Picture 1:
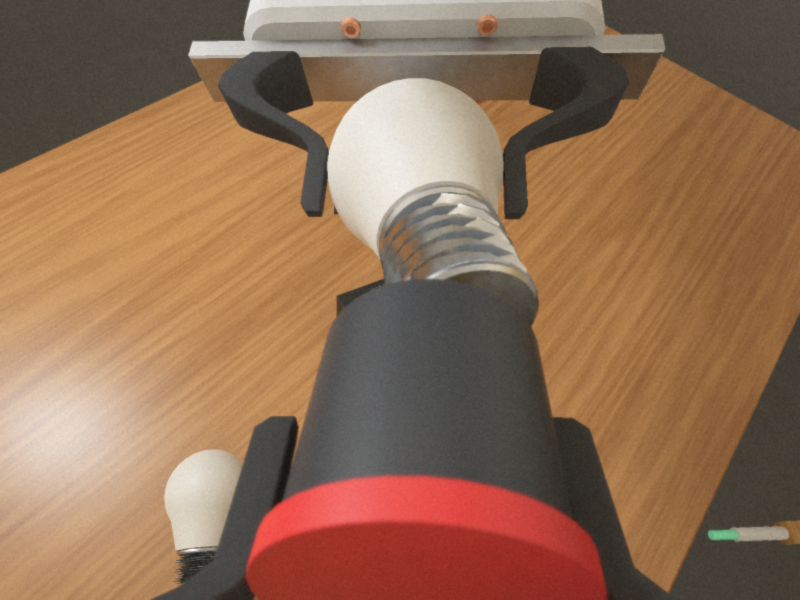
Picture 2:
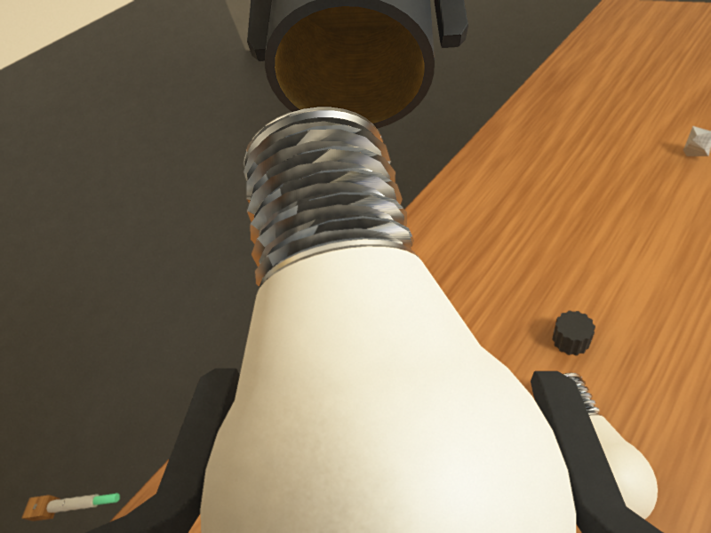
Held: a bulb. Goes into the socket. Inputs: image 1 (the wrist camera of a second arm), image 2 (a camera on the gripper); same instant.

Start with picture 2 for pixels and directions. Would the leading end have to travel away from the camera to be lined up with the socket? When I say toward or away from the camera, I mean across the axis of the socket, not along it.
No

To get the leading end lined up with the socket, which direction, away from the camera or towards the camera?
Towards

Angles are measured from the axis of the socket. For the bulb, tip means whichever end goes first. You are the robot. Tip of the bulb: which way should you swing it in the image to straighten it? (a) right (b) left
a

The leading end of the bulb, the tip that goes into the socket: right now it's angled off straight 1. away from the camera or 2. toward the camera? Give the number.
1

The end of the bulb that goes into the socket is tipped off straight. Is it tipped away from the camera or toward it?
away

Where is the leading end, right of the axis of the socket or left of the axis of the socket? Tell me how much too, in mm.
5.5 mm left

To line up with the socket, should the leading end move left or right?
Right
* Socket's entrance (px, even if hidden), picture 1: (430, 362)
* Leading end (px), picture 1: (469, 324)
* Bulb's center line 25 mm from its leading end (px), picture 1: (438, 239)
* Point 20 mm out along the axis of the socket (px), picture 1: (433, 276)
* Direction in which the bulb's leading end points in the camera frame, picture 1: [0.15, 0.67, -0.73]
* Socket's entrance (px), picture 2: (349, 75)
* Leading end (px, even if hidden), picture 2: (315, 158)
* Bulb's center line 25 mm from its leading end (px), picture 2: (340, 282)
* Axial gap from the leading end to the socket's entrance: 13.9 mm
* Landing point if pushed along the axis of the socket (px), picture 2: (318, 98)
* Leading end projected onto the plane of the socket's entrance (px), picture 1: (472, 387)
